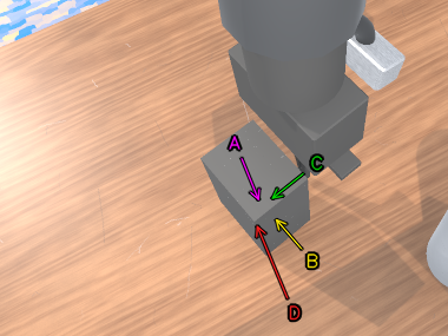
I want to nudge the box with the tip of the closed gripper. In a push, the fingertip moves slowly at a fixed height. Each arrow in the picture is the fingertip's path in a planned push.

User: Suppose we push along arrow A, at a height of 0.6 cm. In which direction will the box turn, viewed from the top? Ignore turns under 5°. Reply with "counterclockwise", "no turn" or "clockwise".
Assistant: no turn
